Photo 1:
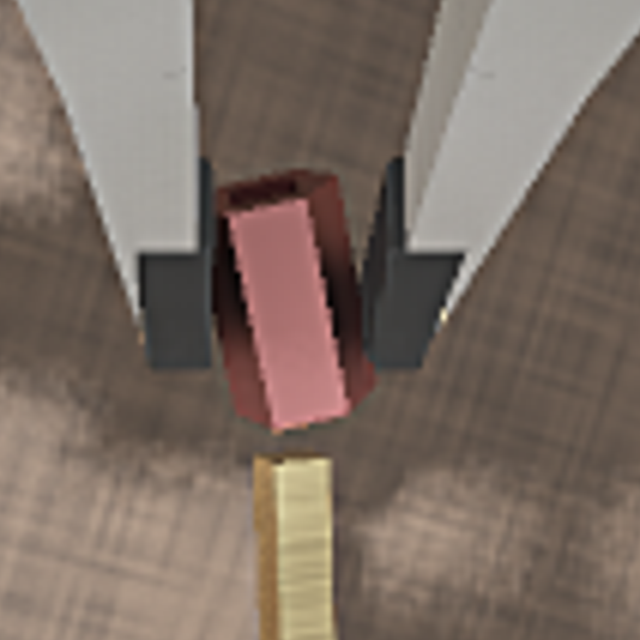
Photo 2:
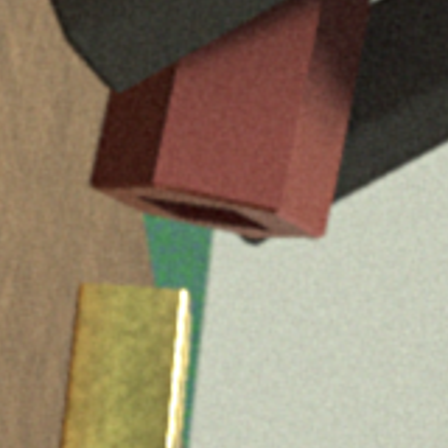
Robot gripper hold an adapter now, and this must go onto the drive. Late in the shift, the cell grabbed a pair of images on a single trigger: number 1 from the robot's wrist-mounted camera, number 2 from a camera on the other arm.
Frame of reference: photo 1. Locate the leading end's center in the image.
(306, 401)
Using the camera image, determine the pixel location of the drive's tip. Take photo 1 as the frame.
(290, 456)
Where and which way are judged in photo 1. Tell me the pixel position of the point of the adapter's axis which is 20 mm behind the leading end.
(267, 212)
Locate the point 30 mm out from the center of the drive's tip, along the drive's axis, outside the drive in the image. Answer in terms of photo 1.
(281, 163)
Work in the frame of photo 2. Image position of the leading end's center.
(205, 214)
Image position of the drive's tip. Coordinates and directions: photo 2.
(135, 304)
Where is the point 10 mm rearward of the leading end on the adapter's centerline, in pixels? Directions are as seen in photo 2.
(238, 56)
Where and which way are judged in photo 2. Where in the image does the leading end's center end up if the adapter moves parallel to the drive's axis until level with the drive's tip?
(197, 311)
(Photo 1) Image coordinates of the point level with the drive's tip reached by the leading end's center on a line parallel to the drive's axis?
(308, 461)
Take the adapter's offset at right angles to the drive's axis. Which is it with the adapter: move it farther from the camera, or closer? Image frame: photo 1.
Move it farther from the camera, 3.2 mm.
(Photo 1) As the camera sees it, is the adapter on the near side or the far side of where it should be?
the near side
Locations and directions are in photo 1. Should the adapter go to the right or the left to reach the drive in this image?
The left
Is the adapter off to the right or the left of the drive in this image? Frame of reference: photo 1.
The right
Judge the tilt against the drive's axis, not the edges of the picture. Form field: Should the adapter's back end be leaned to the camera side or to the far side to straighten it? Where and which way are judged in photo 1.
The back end should be leaned 13° to the far side.
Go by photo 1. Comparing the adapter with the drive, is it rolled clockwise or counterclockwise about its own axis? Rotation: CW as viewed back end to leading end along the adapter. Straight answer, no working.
clockwise
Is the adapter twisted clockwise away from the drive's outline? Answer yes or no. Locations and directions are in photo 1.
Yes
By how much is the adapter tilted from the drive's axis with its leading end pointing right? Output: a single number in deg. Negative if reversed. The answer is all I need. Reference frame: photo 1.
10
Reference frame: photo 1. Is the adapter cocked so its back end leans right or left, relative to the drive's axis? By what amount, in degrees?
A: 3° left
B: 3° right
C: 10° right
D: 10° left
D
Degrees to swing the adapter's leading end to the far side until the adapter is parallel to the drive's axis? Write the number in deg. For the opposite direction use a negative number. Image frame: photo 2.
-15
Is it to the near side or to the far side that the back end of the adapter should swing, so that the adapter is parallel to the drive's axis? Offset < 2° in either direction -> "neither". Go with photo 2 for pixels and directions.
far side
